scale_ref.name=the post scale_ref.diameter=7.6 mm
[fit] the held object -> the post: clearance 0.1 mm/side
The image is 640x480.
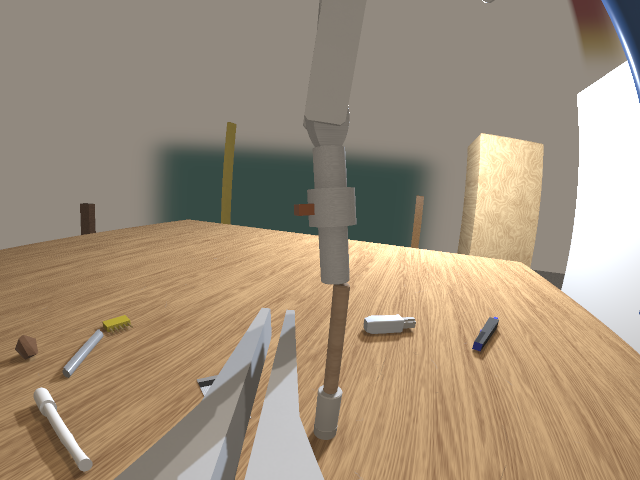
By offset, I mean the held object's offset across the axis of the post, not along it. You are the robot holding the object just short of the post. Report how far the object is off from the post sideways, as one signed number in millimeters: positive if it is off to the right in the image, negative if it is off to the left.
-3.1 mm
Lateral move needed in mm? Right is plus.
3.1 mm
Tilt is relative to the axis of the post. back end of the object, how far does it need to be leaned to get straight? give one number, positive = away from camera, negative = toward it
-2°
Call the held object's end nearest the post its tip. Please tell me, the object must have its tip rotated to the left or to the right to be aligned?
To the left.
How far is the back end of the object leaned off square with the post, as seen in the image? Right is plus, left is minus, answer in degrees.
-7°
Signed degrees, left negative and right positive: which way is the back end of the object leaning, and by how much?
-7°
